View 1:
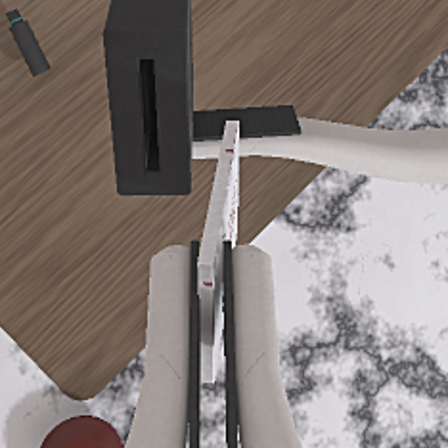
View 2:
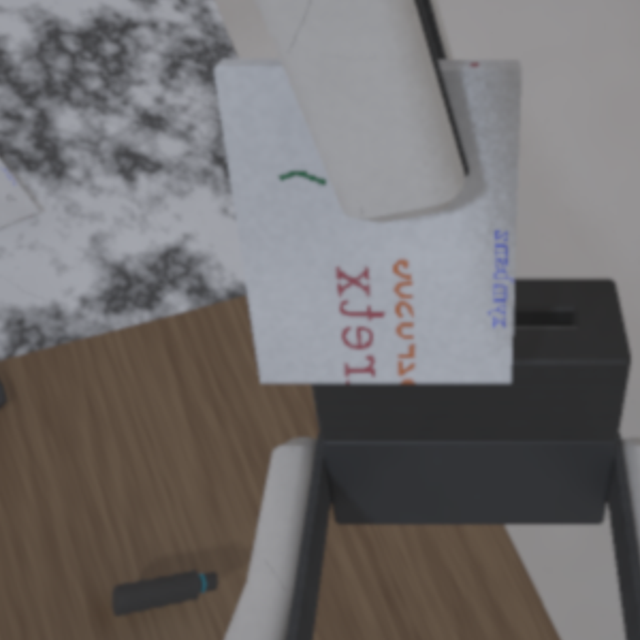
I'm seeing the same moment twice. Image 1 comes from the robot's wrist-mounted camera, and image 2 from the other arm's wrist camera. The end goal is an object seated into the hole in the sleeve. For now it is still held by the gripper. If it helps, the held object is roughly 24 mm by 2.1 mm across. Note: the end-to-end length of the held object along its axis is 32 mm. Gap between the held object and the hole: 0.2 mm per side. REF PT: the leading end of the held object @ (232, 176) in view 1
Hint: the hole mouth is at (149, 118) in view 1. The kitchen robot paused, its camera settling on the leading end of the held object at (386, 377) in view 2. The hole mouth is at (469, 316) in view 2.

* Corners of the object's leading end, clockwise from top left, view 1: (226, 119), (239, 120), (237, 228), (226, 227)
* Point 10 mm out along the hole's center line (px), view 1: (145, 154)
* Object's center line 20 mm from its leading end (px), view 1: (217, 261)
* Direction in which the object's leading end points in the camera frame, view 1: [0.13, -0.49, 0.86]
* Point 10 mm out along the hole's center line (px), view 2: (469, 250)
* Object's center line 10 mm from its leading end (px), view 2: (382, 292)
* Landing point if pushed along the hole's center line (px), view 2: (390, 417)
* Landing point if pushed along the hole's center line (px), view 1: (231, 154)
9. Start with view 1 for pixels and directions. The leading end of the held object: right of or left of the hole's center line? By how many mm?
14.7 mm right
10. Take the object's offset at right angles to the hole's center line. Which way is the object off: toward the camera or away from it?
Away from the camera, 7.4 mm.
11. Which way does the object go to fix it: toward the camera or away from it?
Toward the camera, 7.4 mm.
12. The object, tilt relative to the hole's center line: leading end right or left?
Right
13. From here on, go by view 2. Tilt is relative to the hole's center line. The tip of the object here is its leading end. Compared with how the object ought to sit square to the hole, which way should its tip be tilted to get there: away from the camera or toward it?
Away from the camera
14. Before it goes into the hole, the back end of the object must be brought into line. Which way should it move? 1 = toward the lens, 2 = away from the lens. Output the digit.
1
